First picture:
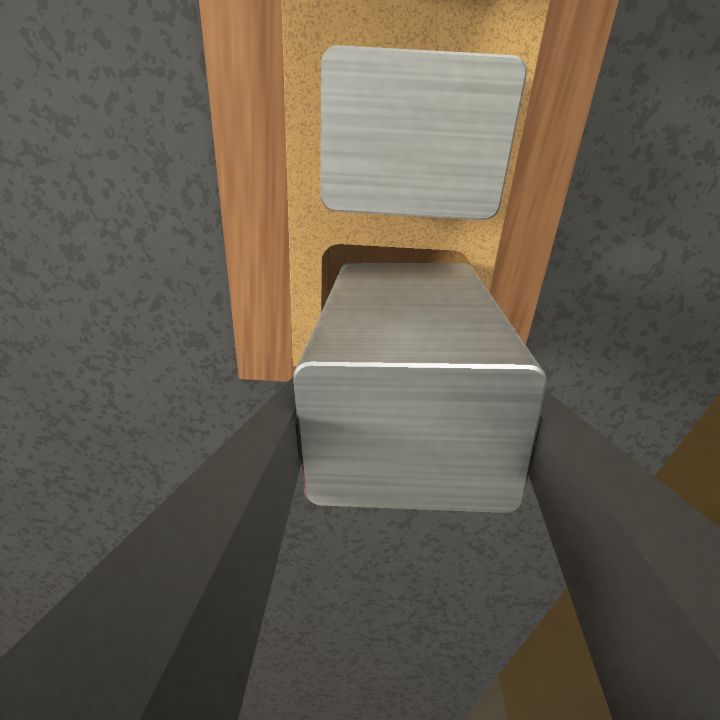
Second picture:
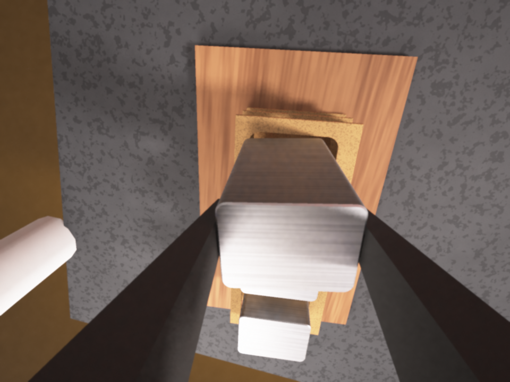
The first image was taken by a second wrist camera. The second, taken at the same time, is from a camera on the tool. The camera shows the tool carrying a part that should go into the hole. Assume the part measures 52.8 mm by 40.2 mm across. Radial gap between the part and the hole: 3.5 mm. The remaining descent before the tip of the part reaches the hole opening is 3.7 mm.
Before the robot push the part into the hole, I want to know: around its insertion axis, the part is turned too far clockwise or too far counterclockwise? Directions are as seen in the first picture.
Too far counterclockwise

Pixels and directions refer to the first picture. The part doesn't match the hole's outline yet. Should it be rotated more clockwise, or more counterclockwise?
It should be rotated more clockwise.

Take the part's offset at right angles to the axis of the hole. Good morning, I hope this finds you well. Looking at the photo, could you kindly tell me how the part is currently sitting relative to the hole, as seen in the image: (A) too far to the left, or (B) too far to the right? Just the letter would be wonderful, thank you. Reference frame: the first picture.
B

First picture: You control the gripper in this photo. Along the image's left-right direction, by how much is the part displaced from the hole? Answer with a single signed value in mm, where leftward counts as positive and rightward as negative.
-5 mm

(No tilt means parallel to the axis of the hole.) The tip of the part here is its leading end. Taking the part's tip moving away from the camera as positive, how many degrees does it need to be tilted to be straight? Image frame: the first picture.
-3.5°

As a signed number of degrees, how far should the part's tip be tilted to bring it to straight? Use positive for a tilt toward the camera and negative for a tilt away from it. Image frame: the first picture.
+3.5°

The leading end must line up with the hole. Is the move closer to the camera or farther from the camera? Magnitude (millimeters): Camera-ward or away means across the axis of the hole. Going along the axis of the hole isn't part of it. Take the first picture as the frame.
closer, 3 mm

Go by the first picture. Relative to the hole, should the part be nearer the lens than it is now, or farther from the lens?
Nearer

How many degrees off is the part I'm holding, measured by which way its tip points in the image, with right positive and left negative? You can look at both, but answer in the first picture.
1.8°

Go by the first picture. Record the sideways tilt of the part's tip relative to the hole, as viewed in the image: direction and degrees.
Right, 1.8°
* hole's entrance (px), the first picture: (392, 303)
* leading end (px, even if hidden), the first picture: (404, 311)
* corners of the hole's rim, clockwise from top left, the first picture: (321, 242), (473, 251), (454, 356), (320, 349)
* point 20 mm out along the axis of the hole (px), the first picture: (394, 323)
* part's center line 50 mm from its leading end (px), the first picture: (408, 365)
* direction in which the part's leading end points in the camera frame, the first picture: [0.07, -0.44, 0.90]
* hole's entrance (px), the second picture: (290, 168)
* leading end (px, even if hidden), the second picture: (282, 167)
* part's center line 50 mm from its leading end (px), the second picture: (285, 201)
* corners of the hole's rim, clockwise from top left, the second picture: (249, 130), (340, 138), (328, 203), (246, 195)
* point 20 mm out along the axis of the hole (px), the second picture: (290, 178)
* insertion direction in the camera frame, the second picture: [0.11, -0.39, 0.92]
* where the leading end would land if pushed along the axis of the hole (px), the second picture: (282, 165)
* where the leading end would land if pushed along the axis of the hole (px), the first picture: (404, 307)

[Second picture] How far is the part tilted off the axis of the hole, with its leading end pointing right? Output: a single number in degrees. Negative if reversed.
-2.2

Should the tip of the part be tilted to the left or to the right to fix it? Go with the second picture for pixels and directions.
The tip should be tilted to the right.

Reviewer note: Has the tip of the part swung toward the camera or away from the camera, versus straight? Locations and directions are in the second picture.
The tip has swung 3.2° toward the camera.
